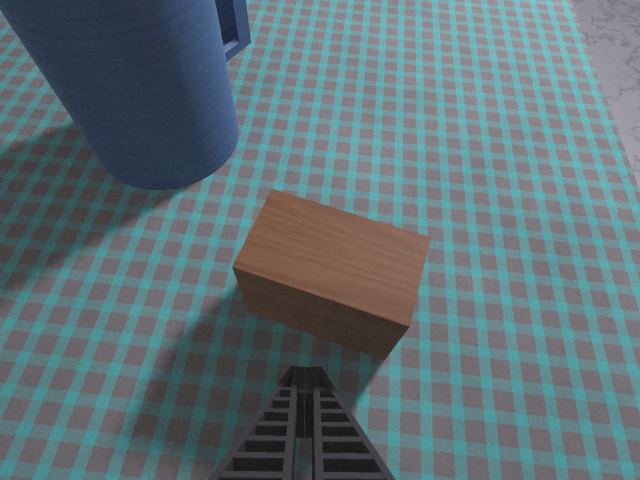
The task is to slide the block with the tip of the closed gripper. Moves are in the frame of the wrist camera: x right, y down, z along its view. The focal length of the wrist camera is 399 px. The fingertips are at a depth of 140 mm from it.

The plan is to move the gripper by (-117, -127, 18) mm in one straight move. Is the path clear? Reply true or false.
false
